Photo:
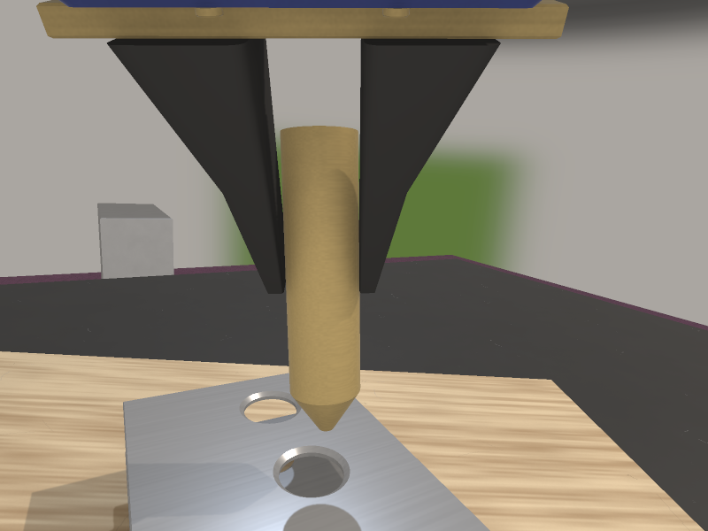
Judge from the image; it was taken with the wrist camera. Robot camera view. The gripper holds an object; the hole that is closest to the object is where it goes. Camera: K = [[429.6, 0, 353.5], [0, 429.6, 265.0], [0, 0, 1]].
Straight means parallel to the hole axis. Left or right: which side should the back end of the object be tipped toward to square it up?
Right
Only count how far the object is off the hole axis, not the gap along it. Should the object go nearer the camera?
No
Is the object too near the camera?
Yes
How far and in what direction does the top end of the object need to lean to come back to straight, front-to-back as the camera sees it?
3° toward the camera
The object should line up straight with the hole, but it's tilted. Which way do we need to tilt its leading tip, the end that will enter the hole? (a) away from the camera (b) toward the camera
a
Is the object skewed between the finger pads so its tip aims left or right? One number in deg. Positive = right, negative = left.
0
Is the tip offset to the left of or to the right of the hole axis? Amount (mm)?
Right, 4.0 mm
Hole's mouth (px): [311, 469]
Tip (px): [326, 427]
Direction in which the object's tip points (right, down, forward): [0.01, 0.99, 0.17]
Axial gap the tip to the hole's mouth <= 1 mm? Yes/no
No
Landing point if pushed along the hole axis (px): [322, 482]
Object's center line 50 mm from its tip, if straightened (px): [335, 279]
